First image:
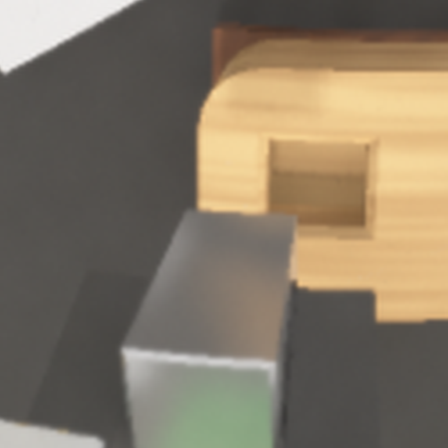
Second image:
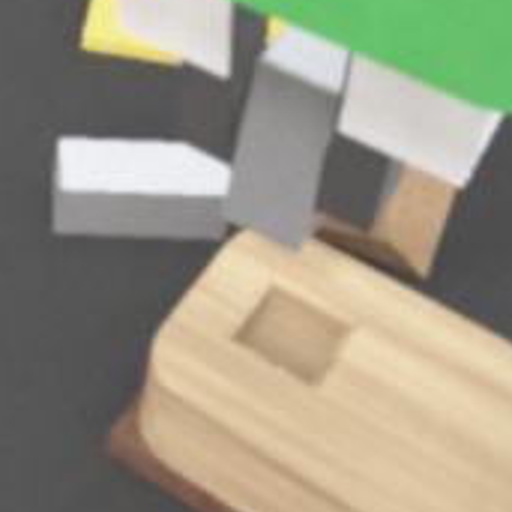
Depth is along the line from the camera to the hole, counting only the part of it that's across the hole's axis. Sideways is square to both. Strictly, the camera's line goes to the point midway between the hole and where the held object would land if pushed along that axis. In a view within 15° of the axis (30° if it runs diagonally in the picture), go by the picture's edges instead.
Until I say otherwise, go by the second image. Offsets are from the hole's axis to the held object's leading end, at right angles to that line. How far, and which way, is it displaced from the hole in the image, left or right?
9.0 mm left
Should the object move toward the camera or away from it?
toward
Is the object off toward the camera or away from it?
away
